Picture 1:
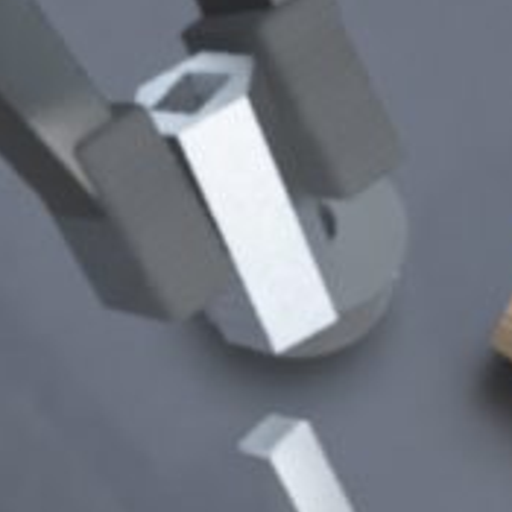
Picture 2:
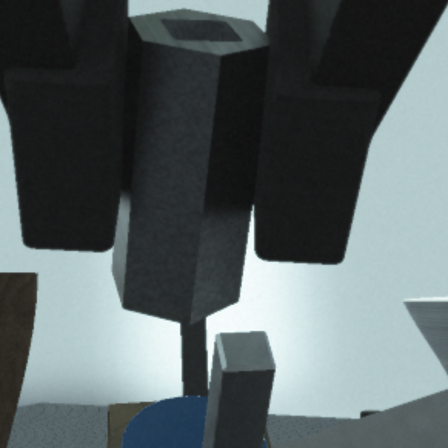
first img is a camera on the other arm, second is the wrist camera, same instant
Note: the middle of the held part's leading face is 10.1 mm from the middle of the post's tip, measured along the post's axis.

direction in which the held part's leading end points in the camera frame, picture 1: [0.40, 0.68, 0.61]
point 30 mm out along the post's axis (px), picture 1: [154, 208]
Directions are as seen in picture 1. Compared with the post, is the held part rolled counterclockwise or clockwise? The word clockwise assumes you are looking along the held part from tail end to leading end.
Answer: counterclockwise
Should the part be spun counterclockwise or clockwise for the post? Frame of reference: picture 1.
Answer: Clockwise
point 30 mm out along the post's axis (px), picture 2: [276, 130]
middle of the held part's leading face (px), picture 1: [285, 310]
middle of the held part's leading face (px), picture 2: [174, 288]
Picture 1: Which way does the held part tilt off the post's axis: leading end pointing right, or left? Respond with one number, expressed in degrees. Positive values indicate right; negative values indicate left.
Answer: -2
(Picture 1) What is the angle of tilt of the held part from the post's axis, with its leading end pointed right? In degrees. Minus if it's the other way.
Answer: -2
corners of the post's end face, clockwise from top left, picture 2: [219, 332], [263, 330], [272, 363], [226, 365]
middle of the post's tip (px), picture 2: [245, 347]
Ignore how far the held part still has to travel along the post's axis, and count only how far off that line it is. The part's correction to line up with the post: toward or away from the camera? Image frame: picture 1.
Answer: Toward
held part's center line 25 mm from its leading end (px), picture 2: [196, 71]
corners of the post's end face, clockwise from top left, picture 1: [239, 443], [270, 414], [302, 421], [270, 451]
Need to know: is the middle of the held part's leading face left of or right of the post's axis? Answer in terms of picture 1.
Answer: right
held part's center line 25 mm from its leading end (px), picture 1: [205, 126]
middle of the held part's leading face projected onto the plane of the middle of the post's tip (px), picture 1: [321, 382]
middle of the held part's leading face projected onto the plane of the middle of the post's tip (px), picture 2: [169, 354]
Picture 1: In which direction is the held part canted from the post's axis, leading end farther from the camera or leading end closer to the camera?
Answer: farther
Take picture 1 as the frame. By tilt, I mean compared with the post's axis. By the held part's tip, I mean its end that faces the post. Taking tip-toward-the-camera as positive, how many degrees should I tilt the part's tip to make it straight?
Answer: 9 degrees
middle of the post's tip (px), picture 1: [270, 432]
